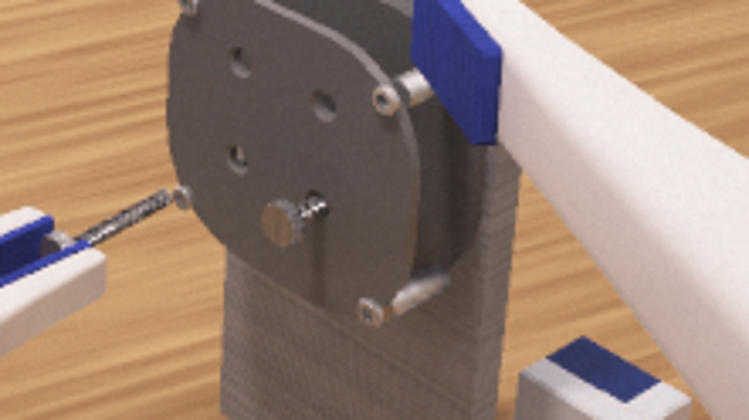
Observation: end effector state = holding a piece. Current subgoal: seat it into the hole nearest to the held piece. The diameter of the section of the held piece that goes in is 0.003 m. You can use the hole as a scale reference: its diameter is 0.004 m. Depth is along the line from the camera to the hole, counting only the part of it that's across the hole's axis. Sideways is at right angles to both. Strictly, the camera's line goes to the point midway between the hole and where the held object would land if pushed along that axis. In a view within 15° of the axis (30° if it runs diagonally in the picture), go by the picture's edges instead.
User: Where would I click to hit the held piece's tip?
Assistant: (166, 196)

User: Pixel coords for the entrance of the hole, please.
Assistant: (236, 159)

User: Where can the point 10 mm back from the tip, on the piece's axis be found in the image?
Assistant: (122, 220)

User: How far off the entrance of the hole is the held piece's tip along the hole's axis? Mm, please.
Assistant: 15.6 mm

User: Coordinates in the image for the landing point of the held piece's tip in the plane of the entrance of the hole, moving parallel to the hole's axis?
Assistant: (235, 164)

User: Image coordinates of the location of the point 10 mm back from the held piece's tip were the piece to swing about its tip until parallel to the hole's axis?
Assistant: (120, 217)
